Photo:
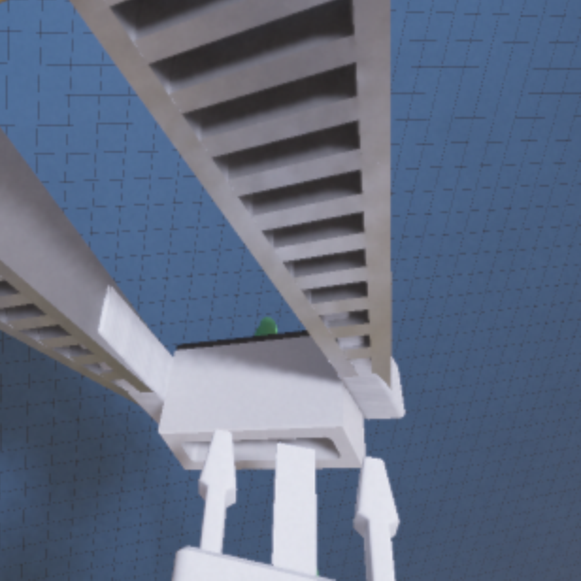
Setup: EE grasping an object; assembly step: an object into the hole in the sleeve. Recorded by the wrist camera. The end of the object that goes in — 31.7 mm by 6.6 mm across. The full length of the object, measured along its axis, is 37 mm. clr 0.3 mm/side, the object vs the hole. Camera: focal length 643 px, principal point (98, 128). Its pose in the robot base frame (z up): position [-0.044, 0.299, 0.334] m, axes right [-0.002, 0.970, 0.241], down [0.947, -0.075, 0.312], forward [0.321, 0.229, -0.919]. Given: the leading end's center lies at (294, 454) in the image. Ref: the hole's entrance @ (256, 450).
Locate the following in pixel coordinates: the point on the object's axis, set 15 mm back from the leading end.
(293, 543)
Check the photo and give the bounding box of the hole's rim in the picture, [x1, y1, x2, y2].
[178, 436, 342, 461]
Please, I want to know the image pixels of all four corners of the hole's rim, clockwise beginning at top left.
(178, 442), (330, 436), (342, 458), (192, 461)
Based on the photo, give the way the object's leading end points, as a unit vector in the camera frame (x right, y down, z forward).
[0.26, -0.56, 0.79]
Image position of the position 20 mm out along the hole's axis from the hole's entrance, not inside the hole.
(248, 554)
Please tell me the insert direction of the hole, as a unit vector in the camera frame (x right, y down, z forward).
[0.27, -0.55, 0.79]
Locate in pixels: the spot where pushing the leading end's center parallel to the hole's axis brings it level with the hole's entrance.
(296, 411)
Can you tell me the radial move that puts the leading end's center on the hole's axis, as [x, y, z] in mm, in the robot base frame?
[15.1, -3.3, -6.8]
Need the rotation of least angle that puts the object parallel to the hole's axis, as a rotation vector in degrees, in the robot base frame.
[1, 0, 0]
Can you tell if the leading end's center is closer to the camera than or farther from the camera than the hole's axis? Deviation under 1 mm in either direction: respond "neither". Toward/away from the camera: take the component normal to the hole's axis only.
Closer
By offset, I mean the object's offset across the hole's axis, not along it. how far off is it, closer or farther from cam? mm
closer, 15.3 mm
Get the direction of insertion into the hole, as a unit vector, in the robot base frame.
[-0.27, 0.48, -0.83]
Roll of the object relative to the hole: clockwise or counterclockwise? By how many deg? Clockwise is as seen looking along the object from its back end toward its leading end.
Clockwise, 23°
